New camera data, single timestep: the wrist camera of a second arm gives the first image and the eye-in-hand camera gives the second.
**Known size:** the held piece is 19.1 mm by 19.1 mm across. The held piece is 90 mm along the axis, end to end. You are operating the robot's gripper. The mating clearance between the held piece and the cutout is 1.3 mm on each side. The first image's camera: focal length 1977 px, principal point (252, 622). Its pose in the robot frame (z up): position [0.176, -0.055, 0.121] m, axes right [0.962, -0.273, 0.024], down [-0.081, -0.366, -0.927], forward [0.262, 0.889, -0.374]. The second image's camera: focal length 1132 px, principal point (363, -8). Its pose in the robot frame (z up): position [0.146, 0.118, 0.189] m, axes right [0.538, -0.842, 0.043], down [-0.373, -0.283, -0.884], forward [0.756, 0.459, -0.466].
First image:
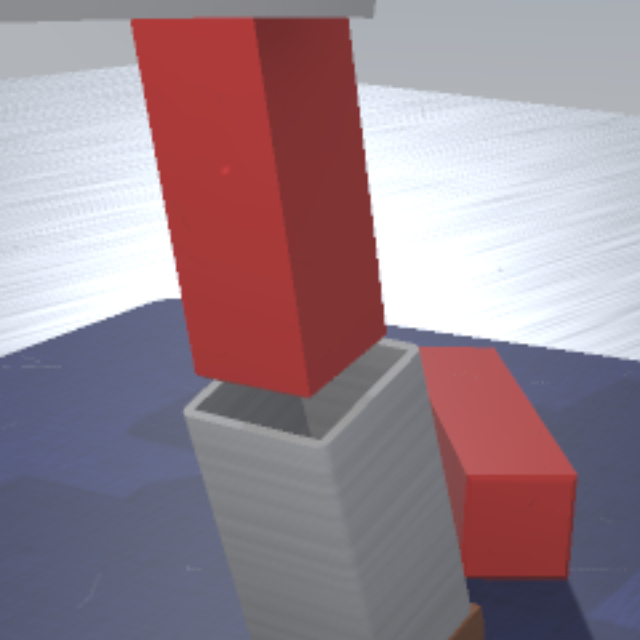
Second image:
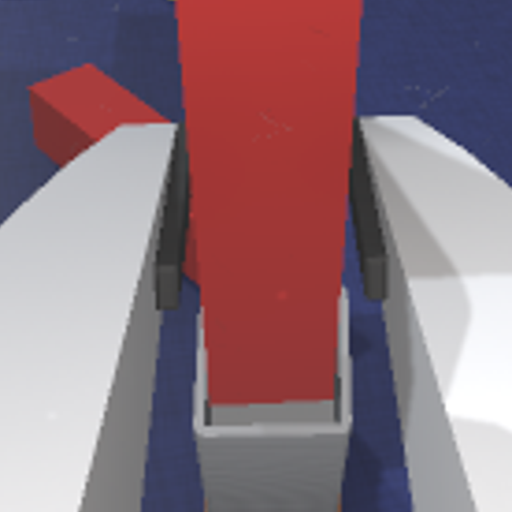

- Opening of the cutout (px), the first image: (300, 380)
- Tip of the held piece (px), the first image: (292, 360)
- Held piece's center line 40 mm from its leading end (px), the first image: (249, 77)
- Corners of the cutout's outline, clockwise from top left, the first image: (193, 409), (283, 324), (408, 350), (320, 440)
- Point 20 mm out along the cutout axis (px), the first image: (270, 255)
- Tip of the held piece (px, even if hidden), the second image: (270, 349)
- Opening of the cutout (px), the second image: (273, 357)
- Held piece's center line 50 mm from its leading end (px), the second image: (269, 155)
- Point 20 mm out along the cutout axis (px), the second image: (273, 305)
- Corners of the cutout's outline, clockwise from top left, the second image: (210, 294), (338, 293), (341, 423), (203, 426)
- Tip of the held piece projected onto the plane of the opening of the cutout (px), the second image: (270, 357)
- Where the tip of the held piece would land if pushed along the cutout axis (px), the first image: (297, 379)
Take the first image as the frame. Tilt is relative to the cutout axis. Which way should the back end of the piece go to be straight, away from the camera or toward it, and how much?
Toward the camera, 5 degrees.
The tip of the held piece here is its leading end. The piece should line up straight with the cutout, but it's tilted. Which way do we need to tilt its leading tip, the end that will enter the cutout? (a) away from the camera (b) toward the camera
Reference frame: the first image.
a
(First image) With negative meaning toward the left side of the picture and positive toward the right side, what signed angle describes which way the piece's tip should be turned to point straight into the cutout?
+5°
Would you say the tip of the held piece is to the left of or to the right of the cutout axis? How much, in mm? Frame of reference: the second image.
Left, 0.6 mm
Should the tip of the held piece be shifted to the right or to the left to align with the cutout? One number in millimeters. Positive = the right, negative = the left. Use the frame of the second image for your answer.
0.6
